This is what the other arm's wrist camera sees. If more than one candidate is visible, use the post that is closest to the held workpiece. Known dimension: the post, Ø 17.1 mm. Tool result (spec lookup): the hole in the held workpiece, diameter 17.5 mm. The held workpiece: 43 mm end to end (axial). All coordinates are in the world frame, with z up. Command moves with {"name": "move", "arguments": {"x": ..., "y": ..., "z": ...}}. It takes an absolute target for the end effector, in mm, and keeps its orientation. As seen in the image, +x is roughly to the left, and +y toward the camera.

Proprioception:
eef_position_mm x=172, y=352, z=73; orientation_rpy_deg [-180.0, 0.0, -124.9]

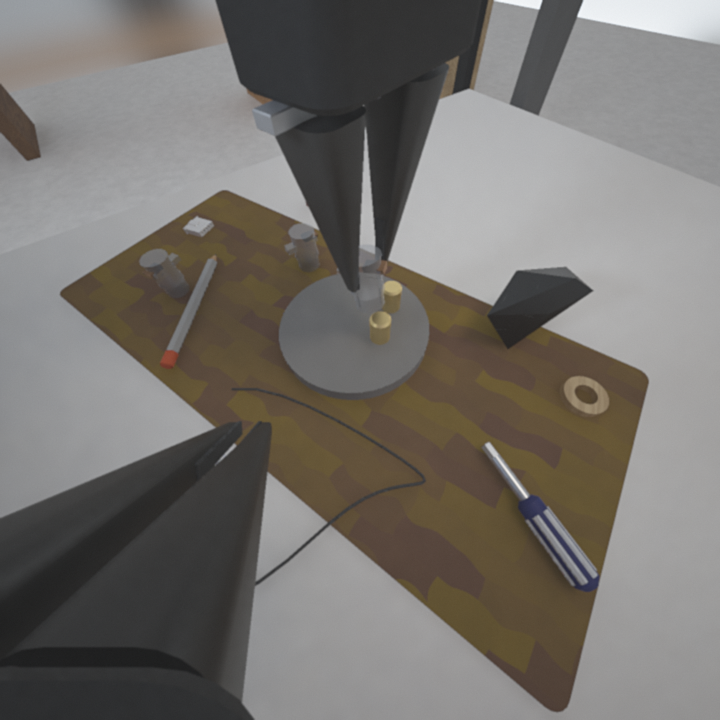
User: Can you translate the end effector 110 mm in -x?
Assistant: {"name": "move", "arguments": {"x": 62, "y": 352, "z": 73}}
